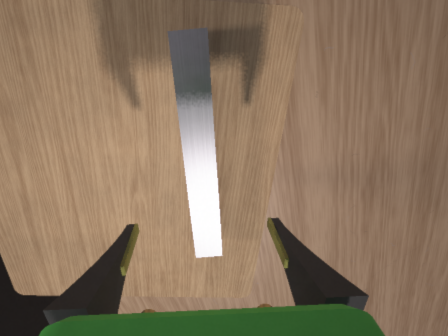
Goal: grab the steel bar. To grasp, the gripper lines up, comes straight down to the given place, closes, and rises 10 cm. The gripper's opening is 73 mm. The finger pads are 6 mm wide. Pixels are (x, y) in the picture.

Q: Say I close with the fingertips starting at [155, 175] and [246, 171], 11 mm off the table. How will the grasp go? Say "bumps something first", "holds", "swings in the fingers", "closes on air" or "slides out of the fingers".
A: holds
